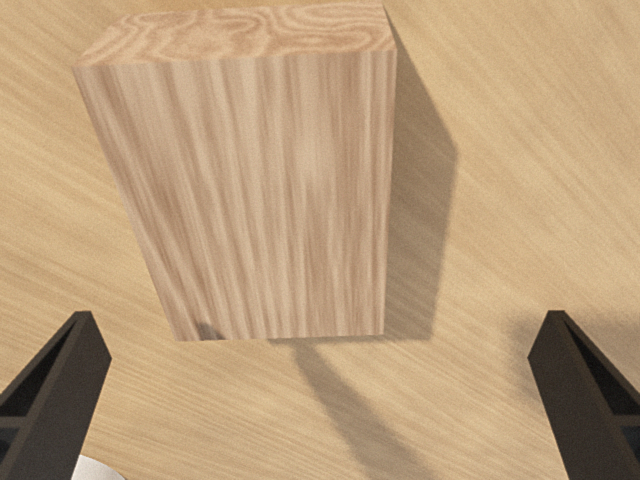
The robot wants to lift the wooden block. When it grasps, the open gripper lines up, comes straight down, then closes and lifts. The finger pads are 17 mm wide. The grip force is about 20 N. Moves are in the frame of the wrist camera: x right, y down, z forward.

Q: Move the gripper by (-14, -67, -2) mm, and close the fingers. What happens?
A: It's held firmly, and lifts cleanly.
